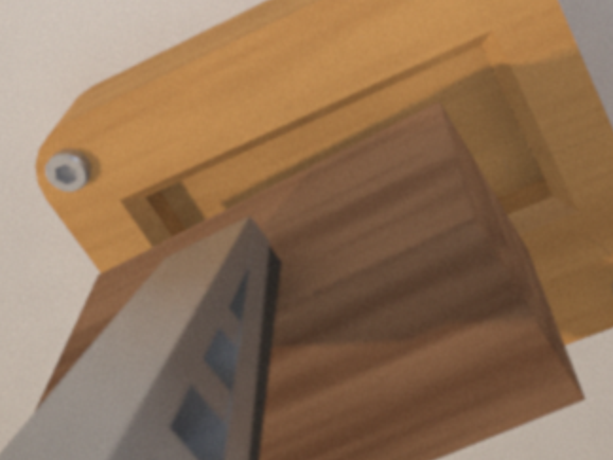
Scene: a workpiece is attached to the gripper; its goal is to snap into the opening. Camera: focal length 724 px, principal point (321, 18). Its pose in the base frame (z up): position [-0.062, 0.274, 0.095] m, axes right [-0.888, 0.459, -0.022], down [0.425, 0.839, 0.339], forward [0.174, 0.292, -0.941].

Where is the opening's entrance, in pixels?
(347, 205)

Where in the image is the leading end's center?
(309, 261)

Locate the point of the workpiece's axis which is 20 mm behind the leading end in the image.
(301, 404)

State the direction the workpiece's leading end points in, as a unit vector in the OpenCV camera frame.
[0.02, -0.34, 0.94]

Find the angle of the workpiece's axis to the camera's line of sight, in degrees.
38 degrees

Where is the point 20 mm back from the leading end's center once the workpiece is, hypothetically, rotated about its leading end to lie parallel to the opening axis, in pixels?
(301, 404)

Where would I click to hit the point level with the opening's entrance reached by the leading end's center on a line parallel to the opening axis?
(312, 222)

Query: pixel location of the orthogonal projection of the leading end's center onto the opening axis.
(348, 244)

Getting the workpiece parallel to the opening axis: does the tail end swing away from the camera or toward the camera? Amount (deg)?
0 degrees

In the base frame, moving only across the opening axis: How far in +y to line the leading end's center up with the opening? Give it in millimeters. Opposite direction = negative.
0

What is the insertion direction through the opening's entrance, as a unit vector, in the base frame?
[0.00, 0.00, -1.00]

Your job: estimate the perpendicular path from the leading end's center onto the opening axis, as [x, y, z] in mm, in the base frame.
[-5.2, -0.2, 0.0]

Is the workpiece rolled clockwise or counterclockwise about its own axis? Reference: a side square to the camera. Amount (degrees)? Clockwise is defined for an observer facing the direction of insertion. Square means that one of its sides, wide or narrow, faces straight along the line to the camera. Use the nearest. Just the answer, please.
counterclockwise, 34 degrees

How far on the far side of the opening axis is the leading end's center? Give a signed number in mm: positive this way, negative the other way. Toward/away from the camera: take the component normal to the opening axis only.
3

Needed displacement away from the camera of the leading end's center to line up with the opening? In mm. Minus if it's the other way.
-3

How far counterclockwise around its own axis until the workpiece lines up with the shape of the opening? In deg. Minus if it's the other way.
-3

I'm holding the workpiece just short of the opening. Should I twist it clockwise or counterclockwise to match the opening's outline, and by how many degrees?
Clockwise, 3 degrees.
